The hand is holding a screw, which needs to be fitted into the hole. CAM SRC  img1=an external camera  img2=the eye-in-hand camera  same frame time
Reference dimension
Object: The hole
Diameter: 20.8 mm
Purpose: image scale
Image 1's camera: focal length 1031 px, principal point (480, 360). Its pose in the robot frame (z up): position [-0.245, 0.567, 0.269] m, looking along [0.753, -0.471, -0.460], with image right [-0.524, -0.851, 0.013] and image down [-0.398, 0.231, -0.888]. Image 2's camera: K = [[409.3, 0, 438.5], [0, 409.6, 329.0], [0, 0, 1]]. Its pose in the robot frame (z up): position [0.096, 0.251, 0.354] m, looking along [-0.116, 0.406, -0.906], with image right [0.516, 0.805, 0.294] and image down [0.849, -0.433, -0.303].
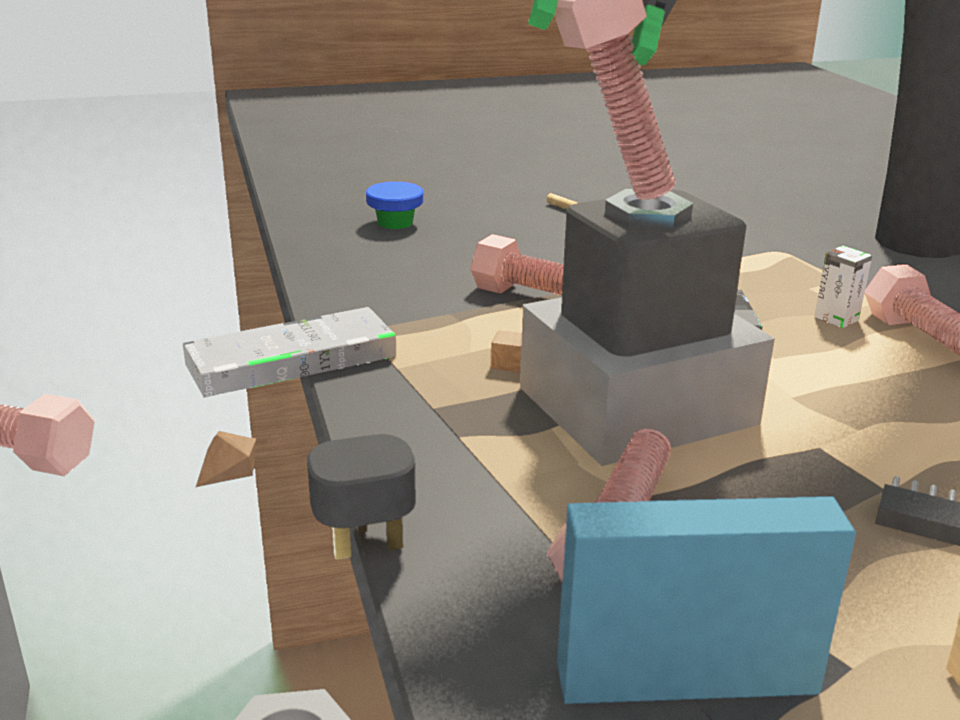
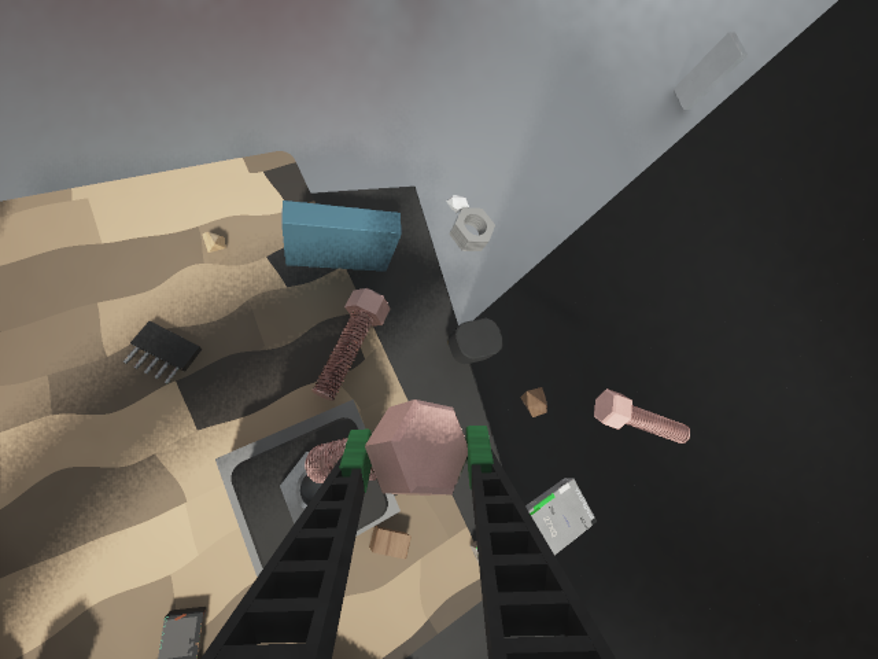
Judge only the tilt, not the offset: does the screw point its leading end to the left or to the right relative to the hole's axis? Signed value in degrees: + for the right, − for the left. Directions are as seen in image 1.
21
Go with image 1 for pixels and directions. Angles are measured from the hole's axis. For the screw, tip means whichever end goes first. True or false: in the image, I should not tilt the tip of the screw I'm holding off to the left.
False
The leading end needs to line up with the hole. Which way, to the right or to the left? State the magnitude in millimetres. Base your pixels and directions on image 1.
Left, 2 mm
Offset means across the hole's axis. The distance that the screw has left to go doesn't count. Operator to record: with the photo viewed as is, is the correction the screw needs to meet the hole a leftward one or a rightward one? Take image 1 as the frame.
Leftward
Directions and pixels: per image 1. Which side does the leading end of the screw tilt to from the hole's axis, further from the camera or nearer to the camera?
Further
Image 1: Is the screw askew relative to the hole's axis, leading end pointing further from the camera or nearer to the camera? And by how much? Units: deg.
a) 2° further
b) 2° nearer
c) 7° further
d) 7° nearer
c
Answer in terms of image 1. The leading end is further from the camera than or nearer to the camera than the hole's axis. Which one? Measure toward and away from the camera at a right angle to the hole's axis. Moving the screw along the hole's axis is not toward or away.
Nearer
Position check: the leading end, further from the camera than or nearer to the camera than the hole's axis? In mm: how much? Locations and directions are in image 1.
Nearer, 12 mm
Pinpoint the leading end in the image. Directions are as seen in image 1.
(655, 189)
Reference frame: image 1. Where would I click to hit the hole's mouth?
(649, 201)
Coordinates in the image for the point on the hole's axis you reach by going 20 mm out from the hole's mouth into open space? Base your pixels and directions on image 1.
(653, 160)
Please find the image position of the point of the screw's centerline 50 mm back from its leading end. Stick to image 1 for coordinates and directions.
(623, 88)
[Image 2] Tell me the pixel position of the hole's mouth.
(320, 488)
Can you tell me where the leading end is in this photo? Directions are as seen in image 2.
(322, 463)
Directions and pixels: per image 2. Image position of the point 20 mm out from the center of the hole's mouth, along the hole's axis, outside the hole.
(321, 490)
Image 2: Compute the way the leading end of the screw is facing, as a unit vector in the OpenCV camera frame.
[-0.63, 0.30, 0.72]
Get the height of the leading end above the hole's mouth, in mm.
10 mm
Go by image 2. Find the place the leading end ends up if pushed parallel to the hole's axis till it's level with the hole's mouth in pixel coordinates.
(322, 463)
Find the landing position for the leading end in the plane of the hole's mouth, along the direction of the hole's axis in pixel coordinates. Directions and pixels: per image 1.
(653, 210)
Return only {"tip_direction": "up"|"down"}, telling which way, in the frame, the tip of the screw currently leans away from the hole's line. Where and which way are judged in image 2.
{"tip_direction": "down"}
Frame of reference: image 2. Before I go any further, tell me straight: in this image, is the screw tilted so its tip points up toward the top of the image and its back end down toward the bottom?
No
